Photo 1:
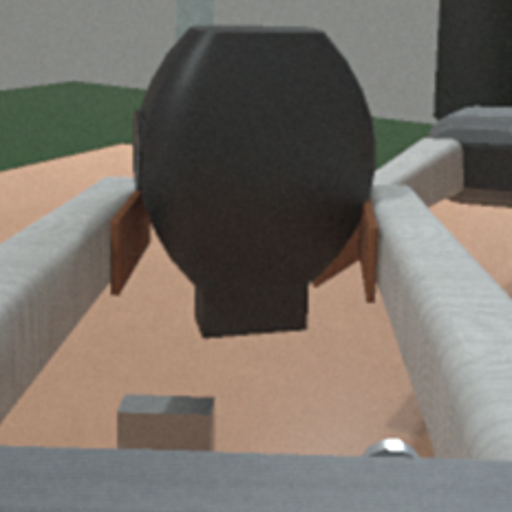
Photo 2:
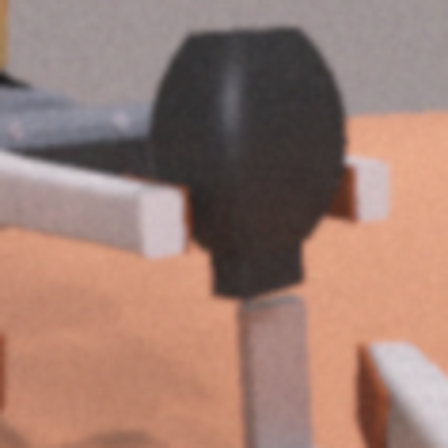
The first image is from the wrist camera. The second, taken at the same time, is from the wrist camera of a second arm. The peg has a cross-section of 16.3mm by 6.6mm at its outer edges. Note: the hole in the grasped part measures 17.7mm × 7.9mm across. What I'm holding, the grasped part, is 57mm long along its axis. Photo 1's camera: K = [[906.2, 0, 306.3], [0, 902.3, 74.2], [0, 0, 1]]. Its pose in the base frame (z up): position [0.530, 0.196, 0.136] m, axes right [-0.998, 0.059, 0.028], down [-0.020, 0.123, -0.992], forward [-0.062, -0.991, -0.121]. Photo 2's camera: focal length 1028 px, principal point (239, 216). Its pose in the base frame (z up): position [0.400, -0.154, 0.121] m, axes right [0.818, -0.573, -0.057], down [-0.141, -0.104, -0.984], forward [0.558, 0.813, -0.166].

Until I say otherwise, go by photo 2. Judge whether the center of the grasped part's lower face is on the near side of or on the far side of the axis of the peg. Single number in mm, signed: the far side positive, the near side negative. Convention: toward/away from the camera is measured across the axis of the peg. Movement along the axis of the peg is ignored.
-21.1
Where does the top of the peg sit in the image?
(270, 302)
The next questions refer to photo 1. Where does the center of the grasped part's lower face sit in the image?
(250, 324)
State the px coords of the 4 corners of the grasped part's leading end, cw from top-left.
(193, 318), (294, 310), (308, 331), (201, 340)
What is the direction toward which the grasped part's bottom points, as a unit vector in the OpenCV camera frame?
[-0.03, 0.99, 0.12]
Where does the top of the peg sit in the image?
(167, 404)
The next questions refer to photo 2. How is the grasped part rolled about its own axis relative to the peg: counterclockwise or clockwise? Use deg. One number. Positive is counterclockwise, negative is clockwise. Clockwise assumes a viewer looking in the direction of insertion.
16
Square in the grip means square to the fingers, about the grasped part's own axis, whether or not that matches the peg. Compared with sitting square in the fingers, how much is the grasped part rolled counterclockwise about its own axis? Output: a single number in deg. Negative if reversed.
16
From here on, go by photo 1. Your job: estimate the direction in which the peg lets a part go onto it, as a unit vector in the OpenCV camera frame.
[-0.03, 0.99, 0.12]
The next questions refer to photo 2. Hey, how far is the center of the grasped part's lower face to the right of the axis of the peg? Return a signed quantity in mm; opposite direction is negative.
-2.6
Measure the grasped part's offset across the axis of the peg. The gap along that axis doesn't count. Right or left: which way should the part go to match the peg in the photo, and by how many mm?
Right, 2.6 mm
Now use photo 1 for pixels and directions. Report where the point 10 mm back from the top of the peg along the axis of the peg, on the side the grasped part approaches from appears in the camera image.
(167, 350)
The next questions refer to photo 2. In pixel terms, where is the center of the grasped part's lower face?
(259, 290)
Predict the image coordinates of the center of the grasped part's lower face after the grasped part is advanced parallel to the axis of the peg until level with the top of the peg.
(261, 326)
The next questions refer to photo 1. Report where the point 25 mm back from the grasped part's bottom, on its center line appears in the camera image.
(253, 198)
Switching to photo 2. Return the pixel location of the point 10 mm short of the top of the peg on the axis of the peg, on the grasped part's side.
(268, 262)
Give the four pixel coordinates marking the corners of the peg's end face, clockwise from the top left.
(235, 305), (291, 293), (306, 298), (249, 310)
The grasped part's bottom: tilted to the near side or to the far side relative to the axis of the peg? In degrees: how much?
0°
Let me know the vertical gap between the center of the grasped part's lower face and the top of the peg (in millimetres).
8.2
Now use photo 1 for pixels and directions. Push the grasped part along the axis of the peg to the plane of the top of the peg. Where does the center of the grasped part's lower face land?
(249, 365)
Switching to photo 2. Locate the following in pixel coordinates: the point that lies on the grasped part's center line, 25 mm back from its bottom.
(253, 179)
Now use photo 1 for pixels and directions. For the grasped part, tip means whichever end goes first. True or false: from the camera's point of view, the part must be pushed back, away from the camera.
False
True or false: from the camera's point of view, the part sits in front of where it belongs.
False
